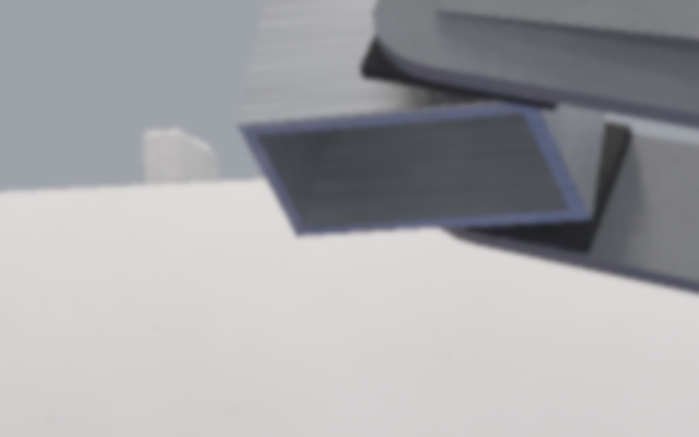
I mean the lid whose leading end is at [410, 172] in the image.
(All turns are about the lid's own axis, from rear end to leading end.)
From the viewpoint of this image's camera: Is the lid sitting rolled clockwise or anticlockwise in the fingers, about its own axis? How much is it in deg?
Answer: 9° anticlockwise

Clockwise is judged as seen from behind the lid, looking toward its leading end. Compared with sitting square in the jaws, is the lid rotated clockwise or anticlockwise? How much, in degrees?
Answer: 9° clockwise

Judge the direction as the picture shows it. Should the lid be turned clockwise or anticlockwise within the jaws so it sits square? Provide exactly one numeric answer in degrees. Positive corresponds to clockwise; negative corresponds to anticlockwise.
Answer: 9
